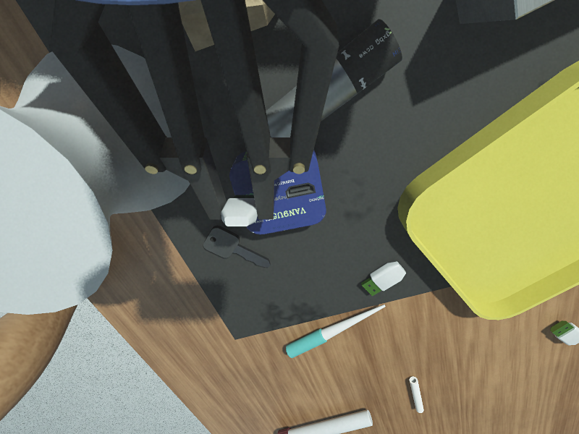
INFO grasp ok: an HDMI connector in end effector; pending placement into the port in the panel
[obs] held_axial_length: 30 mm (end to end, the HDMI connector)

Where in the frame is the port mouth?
(300, 190)
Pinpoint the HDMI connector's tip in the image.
(245, 198)
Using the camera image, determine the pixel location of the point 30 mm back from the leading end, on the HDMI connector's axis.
(236, 221)
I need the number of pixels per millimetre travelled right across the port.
1.8
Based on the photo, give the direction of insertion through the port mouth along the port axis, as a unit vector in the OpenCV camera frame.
[-0.02, -0.52, 0.86]
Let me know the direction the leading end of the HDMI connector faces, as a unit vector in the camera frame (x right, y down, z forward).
[0.00, -0.43, 0.90]
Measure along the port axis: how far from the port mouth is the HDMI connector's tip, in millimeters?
5.1 mm
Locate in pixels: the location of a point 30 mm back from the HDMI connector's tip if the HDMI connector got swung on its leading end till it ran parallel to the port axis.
(238, 226)
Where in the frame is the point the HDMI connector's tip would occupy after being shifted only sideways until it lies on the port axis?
(300, 194)
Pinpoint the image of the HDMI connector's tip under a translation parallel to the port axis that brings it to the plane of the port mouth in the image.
(246, 194)
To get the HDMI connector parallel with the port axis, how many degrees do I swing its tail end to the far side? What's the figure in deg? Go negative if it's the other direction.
5
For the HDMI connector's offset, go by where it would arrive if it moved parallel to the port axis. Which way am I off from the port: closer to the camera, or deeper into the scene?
Deeper into the scene.
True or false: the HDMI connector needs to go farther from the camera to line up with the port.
False
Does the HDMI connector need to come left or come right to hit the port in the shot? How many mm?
Right, 29.7 mm
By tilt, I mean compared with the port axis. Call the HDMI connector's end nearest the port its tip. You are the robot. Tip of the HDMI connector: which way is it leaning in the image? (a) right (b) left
a
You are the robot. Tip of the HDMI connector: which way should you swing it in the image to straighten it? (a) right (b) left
b
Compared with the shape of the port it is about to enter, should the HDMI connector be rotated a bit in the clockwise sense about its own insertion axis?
No
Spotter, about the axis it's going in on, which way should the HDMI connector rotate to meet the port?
Counterclockwise
